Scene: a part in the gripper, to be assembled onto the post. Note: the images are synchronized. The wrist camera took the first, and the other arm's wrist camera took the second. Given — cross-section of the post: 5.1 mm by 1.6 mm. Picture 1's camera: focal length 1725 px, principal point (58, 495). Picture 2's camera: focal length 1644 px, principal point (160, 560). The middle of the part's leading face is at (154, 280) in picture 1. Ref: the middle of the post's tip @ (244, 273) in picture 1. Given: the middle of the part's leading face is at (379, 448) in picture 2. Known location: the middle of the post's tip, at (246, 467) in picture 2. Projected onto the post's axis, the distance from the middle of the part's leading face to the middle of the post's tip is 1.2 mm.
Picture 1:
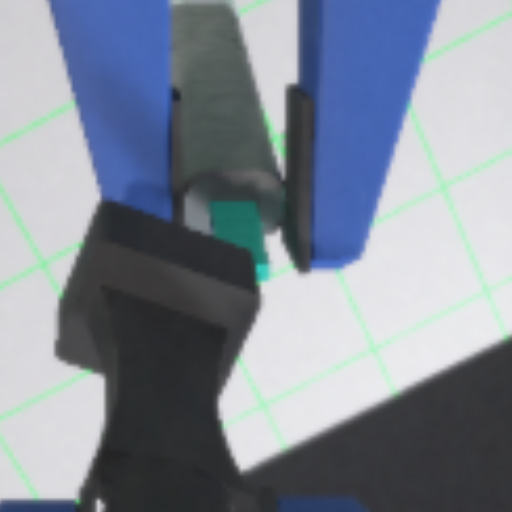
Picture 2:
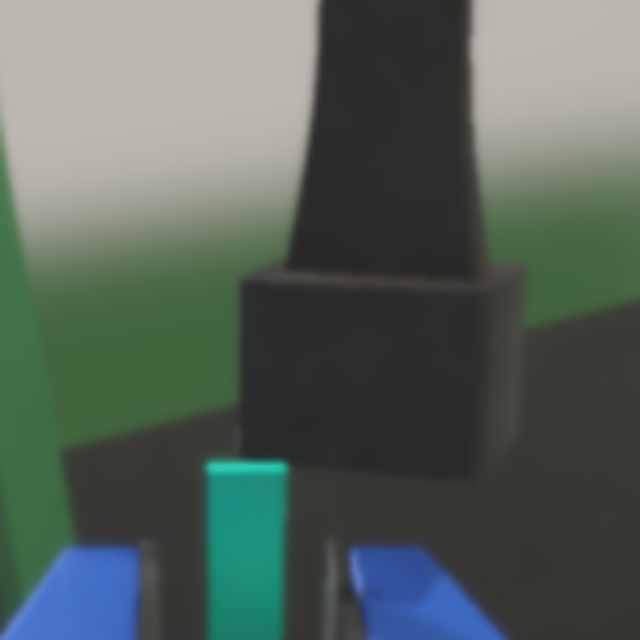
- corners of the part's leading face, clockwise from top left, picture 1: (100, 194), (256, 250), (206, 361), (55, 309)
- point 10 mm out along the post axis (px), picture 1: (252, 313)
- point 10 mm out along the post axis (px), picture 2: (247, 315)
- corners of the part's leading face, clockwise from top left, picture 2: (232, 460), (292, 417), (519, 437), (480, 485)
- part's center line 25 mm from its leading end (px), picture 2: (393, 48)
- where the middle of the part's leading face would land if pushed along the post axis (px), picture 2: (378, 466)
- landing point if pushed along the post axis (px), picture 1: (154, 275)
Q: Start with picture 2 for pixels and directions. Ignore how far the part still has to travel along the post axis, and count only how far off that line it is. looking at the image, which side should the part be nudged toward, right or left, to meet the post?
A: left
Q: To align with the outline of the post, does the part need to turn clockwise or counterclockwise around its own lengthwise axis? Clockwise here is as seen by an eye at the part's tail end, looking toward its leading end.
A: counterclockwise
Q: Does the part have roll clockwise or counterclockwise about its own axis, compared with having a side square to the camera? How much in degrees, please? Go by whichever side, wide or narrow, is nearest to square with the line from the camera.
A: clockwise, 15 degrees
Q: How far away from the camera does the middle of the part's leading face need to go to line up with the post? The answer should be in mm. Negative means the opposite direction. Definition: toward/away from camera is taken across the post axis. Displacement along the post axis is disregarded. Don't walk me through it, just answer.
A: -0.8
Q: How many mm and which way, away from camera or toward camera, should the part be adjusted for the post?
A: 0.8 mm toward the camera.
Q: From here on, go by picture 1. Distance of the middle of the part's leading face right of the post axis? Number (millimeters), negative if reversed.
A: -8.6
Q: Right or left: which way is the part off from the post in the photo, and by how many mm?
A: Left, 8.6 mm
